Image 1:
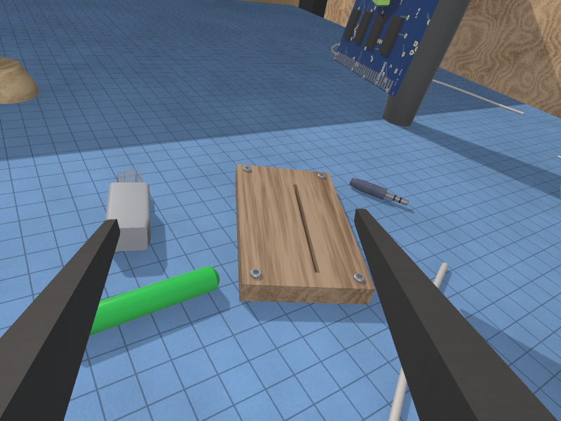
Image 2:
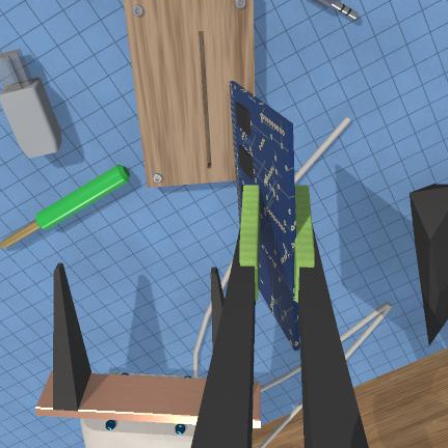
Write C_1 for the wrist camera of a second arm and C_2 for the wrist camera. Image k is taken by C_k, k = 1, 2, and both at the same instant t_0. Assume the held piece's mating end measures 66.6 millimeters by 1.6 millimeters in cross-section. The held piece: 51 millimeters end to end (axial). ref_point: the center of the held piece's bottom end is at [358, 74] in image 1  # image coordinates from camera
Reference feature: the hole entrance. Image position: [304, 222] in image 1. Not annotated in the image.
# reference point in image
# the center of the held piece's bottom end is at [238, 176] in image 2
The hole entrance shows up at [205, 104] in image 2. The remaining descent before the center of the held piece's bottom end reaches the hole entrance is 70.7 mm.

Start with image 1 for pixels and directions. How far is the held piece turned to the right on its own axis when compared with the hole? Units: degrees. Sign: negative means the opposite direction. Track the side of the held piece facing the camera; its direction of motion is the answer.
1
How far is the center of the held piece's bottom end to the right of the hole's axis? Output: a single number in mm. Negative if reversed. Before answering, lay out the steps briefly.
Leading end at [358, 74], hole at [304, 222]
Gap along the axis ≈ 70.7 mm
Pushed straight in, it lands at [317, 221]
Its miss has a component of 12.4 px to the right
Scale that way ≈ 2.1 px/mm
Offset = 12.4 / 2.1 = 5.9 mm
Final answer: 5.9
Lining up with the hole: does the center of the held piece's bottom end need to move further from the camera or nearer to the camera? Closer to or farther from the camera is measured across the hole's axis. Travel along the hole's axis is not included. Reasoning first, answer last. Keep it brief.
Image 1: leading end at [358, 74], hole at [304, 222]
Image 2: leading end at [238, 176], hole at [205, 104]
Let g be the gap along the axis, d the offset away from image 1's camera, and s the offset to the right in image 1
s ≈ 5.9 mm
In image 1 it looks 59.4 mm out along the axis: 0.81 g + 0.58 d - 0.01 s = 59.4
In image 2 it looks 26.1 mm out along the axis: 0.38 g - 0.84 d + 0.38 s = 26.1
Solving: g = 70.8 mm, d = 3.6 mm
Final answer: Nearer
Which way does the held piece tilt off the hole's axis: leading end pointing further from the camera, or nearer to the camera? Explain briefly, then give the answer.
If it were straight, the held piece would be seen about 76° from end-on
It's seen about 86° from end-on
Its tail end leans 86 - 76 = 10° further from the camera, so its leading end points nearer to the camera
Final answer: Nearer
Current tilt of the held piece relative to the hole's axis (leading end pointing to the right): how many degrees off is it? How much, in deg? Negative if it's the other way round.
-7
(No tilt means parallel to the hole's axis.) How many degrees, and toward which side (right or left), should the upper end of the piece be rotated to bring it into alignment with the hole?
7° to the left
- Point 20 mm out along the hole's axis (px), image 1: [313, 187]
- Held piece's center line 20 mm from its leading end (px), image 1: [381, 19]
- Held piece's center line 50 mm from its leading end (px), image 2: [292, 245]
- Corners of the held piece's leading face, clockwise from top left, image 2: [229, 85], [233, 84], [245, 256], [241, 257]
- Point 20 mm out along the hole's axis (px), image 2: [208, 121]
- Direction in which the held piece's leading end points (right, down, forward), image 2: [-0.23, -0.34, 0.91]
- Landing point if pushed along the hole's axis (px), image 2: [219, 100]
